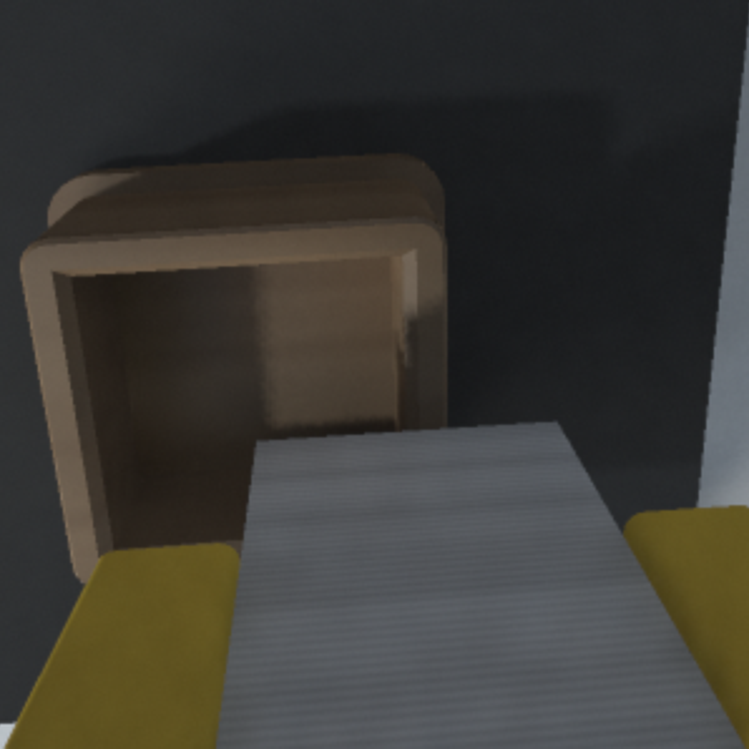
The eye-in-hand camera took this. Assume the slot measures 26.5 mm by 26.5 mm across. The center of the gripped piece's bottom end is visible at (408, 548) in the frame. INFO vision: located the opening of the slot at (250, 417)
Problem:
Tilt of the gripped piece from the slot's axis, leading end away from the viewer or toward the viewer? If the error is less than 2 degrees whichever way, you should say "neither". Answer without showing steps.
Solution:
neither
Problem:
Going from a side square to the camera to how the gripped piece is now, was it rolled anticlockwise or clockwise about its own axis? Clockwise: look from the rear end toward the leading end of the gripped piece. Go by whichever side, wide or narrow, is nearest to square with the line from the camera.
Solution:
clockwise
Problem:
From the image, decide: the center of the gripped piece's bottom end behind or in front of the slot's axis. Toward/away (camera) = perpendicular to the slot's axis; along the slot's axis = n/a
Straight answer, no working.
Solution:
behind
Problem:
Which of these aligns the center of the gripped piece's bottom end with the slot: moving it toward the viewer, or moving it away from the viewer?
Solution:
toward
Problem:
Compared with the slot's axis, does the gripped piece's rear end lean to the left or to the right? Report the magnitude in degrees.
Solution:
0 degrees
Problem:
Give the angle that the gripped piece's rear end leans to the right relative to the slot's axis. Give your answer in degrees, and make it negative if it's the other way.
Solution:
0
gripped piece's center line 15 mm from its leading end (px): (440, 732)
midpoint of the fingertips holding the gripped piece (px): (435, 667)
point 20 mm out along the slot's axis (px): (216, 654)
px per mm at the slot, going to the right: 12.0
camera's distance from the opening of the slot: 5.9 cm
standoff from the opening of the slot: 0.4 mm
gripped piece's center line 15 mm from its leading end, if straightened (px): (441, 735)
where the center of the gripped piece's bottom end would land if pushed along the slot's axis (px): (408, 544)
